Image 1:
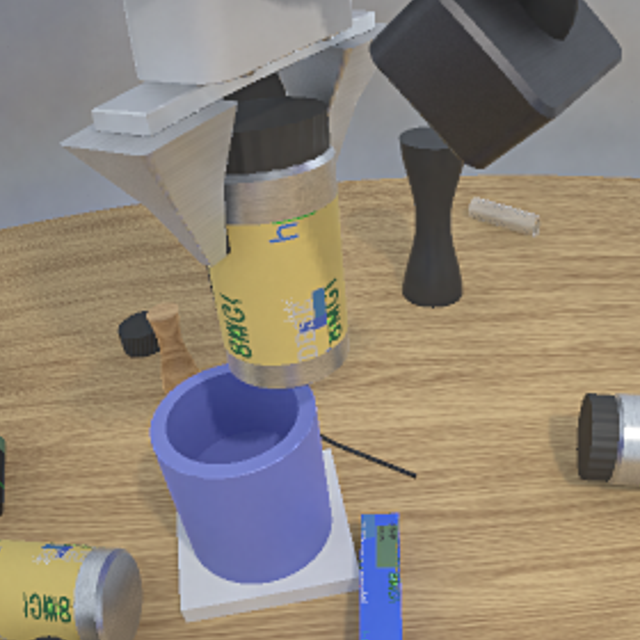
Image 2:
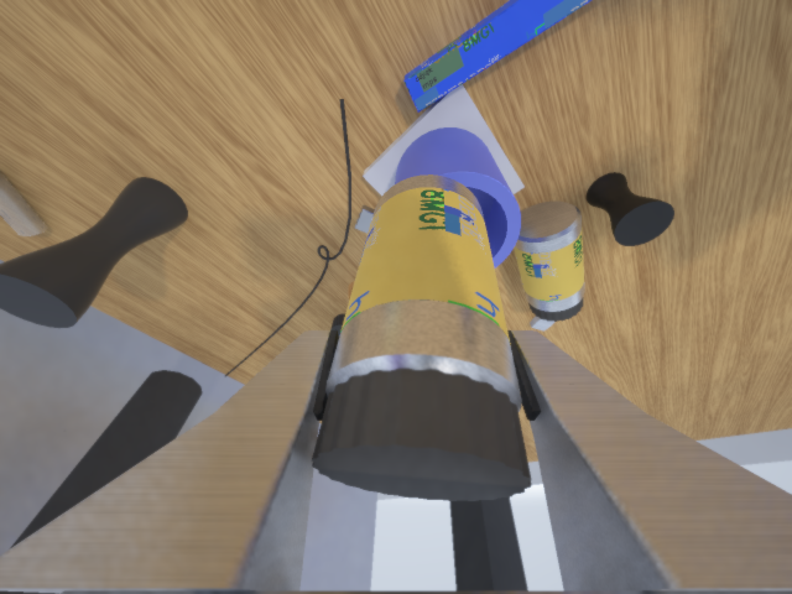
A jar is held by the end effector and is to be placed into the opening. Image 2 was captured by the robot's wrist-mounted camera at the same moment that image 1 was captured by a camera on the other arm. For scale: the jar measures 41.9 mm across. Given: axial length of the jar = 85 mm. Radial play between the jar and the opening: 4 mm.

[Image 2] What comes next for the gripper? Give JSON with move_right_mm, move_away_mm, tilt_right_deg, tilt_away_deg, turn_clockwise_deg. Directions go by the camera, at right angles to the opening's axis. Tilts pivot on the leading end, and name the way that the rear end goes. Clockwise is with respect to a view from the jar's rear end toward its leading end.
{"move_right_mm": 10.7, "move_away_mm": 21.7, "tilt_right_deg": 3, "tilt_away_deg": -1, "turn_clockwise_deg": 0}
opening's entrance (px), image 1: x=231, y=414
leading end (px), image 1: x=289, y=356
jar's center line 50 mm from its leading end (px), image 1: x=270, y=221
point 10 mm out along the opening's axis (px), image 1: x=226, y=393
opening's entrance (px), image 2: x=453, y=236
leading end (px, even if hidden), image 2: x=426, y=226
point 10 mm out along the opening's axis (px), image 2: x=456, y=248
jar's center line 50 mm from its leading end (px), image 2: x=422, y=330
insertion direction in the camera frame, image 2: [0.04, -0.70, 0.71]
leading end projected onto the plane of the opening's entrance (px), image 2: x=425, y=199
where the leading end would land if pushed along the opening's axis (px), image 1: x=297, y=404
